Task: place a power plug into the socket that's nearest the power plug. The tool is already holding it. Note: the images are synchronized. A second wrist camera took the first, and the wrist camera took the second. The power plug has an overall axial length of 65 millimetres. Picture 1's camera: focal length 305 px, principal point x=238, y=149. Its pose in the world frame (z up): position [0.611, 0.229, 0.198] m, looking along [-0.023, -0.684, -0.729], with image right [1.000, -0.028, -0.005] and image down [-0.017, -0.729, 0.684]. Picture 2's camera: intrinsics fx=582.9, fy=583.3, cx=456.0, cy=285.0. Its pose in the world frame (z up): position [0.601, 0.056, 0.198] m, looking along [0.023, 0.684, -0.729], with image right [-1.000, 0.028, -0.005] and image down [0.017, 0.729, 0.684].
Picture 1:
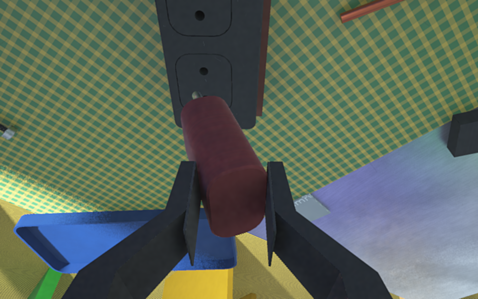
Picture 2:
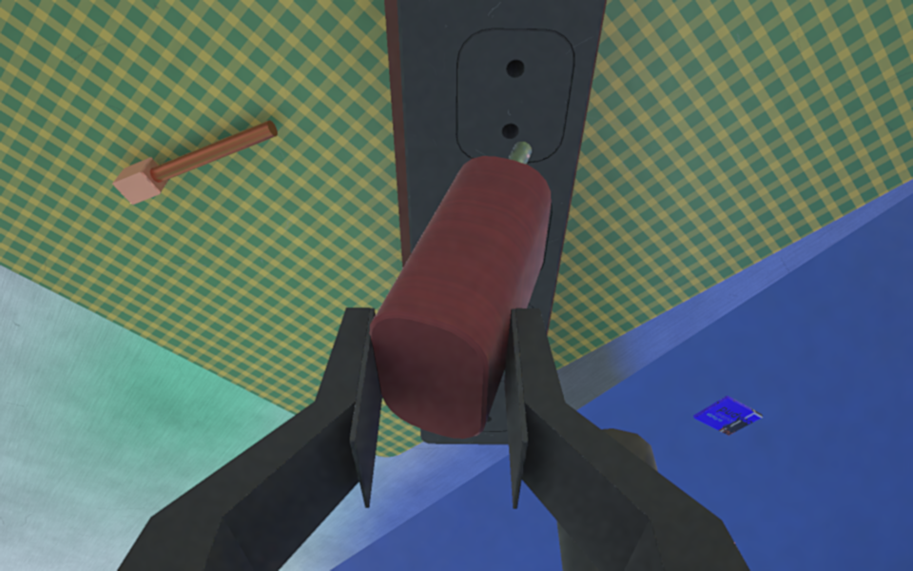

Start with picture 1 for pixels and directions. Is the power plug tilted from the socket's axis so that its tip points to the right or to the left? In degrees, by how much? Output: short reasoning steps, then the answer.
Tip at x=198, y=111
50 mm back along its center line: x=226, y=178
If it were straight, that would be at x=184, y=188
The difference has a component of 39.5 px to the right
At about 2.6 px/mm, that's 39.5 / 2.6 = 15.2 mm
Its back end leans asin(15.2 / 50) = 18° that way, so its tip points to the left
Answer: Left, 18°
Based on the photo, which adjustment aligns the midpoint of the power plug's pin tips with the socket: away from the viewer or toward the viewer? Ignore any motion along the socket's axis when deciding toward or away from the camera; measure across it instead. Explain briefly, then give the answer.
Picture 1: tip at x=198, y=111, socket at x=204, y=85
Picture 2: tip at x=520, y=180, socket at x=512, y=101
Let g be the gap along the axis, d the offset away from picture 1's camera, and s the offset to the right in picture 1
s ≈ -1.3 mm
In picture 1 it looks 13.1 mm out along the axis: 0.53 g + 0.85 d + 0.01 s = 13.1
In picture 2 it looks 19.3 mm out along the axis: 0.44 g - 0.82 d - 0.37 s = 19.3
Solving: g = 33.1 mm, d = -5.2 mm
Answer: Away
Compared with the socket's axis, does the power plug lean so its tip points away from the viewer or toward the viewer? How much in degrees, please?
Away, 8°
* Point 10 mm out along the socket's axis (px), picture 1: x=203, y=95
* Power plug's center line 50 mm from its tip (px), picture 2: x=455, y=325
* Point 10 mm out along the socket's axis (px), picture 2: x=515, y=117
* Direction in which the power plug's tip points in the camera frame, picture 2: [0.33, -0.69, 0.65]
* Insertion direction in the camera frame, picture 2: [0.01, -0.68, 0.73]
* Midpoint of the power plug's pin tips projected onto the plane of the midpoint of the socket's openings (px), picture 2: x=511, y=118
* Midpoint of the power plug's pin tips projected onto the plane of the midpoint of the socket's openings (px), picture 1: x=203, y=77
